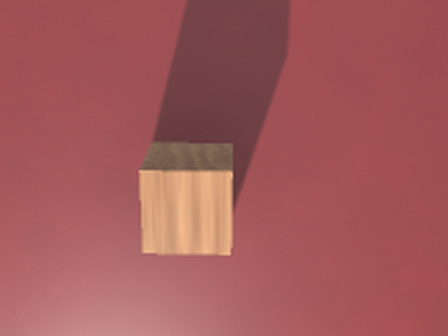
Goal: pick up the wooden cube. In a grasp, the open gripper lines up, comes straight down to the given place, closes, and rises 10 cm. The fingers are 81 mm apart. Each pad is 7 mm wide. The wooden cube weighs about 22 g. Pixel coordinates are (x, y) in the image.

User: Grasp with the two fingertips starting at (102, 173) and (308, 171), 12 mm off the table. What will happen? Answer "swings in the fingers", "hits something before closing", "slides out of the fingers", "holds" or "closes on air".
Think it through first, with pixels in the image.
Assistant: Way in: clear.
The fingers overlap it by 21 mm from their tips.
Width at the pads: 33 mm
Once gripped, the pads press on it head-on.
Weight: about 22 g
Center of mass: (189, 195), 8 mm horizontally from the middle of where it's gripped
The pads can hold that.
Answer: holds
